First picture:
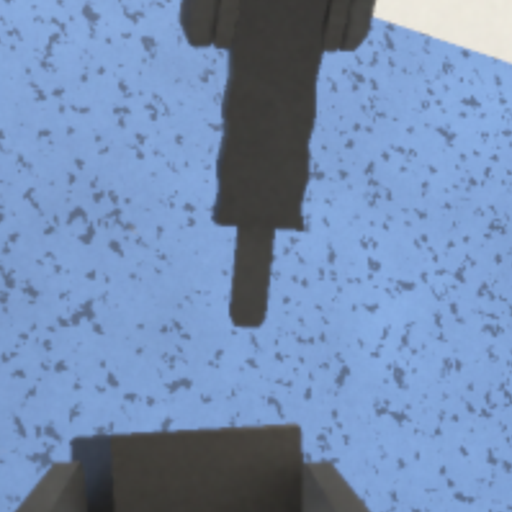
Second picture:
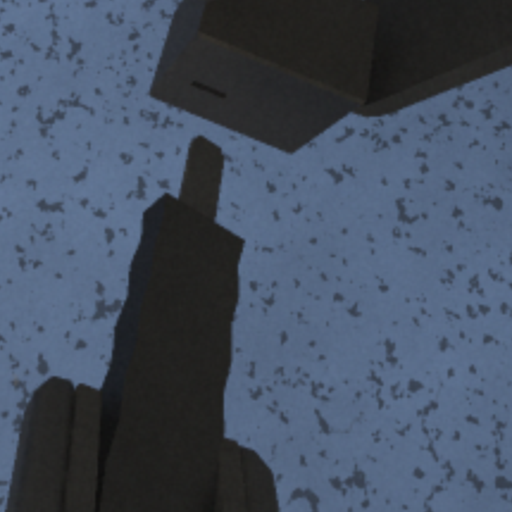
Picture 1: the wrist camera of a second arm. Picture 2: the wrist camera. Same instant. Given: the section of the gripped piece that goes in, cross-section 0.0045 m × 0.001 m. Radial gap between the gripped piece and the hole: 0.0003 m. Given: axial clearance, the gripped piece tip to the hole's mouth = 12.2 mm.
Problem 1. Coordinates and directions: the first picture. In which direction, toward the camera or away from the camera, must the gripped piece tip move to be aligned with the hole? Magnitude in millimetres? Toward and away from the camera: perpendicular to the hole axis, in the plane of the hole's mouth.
away, 9.5 mm
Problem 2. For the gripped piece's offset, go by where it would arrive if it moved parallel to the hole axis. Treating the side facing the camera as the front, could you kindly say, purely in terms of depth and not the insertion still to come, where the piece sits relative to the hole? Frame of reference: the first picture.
In front of it
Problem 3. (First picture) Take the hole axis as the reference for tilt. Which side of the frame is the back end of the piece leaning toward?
Right
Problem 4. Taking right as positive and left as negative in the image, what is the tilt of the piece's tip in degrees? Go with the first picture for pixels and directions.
-9°
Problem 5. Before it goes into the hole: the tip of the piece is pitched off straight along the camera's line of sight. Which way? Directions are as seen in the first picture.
Away from the lens
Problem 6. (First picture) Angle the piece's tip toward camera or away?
toward
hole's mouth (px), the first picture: x=217, y=428
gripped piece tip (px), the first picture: x=246, y=327
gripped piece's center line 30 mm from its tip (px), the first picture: x=272, y=74
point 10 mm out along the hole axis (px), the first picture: x=213, y=351
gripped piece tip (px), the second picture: x=208, y=142
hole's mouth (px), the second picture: x=208, y=89
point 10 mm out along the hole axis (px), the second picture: x=191, y=154
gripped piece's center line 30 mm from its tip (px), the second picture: x=166, y=383
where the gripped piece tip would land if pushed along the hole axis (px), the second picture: x=230, y=57
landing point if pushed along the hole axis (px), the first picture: x=252, y=425
